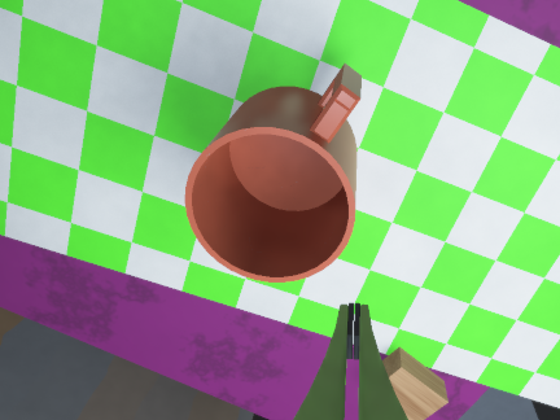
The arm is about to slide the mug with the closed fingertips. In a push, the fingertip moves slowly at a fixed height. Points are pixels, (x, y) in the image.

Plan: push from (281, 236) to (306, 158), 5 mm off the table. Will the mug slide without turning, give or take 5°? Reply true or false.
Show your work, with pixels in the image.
In the image, it goes mostly up.
The center of mass is at (289, 166). Projected to the push's height, it's at (295, 148).
The push's line passes right of the center of mass.
Pushing up, right of the center of mass, turns it counterclockwise.
Answer: false
